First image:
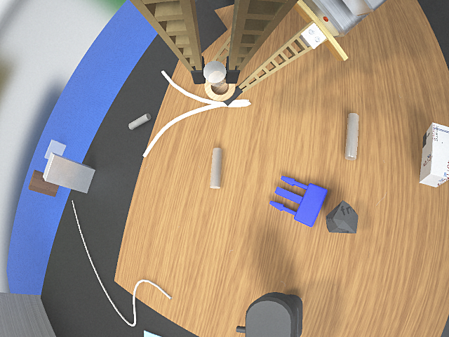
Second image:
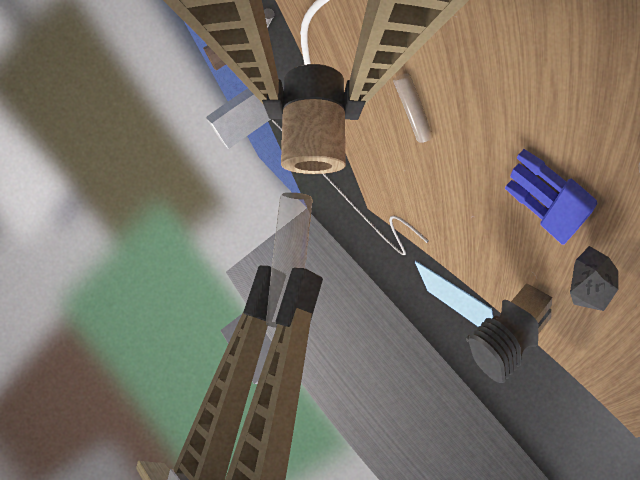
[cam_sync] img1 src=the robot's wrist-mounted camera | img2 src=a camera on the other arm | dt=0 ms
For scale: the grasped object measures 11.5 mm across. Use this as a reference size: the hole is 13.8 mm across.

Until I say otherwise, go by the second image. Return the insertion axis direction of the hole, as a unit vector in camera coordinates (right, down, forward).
[0.01, -1.00, 0.04]

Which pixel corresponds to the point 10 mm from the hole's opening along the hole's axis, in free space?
(313, 193)

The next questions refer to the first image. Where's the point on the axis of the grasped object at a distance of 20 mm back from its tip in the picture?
(216, 76)

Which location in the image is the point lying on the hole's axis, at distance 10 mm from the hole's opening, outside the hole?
(220, 86)

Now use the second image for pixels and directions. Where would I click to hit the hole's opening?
(313, 166)

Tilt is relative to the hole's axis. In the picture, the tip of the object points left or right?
right

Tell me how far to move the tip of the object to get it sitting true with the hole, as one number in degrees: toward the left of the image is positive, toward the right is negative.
5°

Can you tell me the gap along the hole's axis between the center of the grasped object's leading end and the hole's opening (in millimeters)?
11.5

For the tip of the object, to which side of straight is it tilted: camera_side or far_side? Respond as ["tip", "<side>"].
["tip", "far_side"]

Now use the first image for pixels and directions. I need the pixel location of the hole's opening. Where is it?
(220, 86)

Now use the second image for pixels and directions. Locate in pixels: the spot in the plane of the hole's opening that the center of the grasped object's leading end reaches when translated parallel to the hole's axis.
(297, 164)

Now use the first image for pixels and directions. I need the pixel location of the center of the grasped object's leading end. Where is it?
(216, 79)

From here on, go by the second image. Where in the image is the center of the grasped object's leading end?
(296, 196)

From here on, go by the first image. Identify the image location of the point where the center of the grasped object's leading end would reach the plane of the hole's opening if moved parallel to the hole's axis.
(216, 78)

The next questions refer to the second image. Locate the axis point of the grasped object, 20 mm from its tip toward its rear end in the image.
(290, 253)

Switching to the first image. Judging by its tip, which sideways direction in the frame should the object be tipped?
Left

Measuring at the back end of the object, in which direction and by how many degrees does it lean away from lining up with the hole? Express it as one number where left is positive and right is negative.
+2°
